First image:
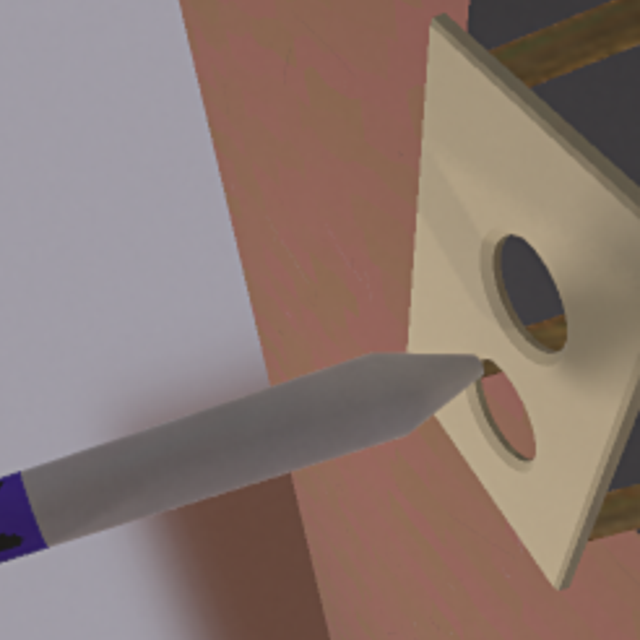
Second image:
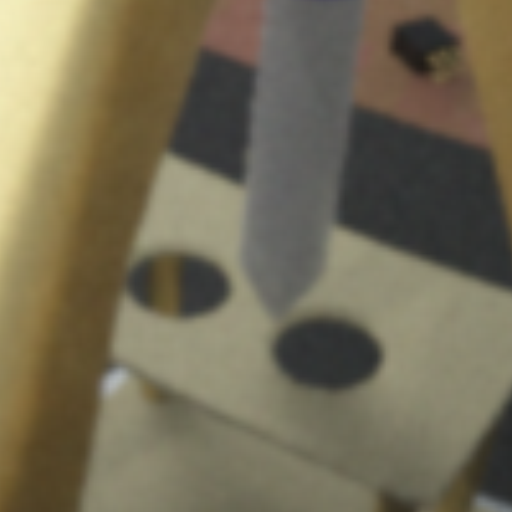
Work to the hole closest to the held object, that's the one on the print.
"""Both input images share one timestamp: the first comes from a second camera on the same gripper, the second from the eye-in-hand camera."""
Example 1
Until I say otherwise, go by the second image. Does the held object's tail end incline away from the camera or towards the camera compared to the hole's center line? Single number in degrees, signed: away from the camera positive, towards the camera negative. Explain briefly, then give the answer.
Tip at [275, 312]
30 mm back along its center line: [300, 122]
If it were straight, that would be at [300, 118]
The difference has a component of 3.8 px towards the camera
At about 5.39 px/mm, that's 3.8 / 5.39 = 0.7 mm
Its tail end leans asin(0.7 / 30) = 1° that way, so its tip points away from the camera
Final answer: -1
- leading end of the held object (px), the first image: [476, 365]
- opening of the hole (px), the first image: [520, 297]
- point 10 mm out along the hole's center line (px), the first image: [415, 332]
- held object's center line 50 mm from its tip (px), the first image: [32, 510]
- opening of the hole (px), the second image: [328, 348]
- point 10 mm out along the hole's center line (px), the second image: [338, 291]
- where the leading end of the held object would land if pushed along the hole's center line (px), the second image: [272, 337]
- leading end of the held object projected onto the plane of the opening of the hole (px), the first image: [525, 349]
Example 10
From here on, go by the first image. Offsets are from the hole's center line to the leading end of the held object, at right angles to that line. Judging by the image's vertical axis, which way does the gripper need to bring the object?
Up
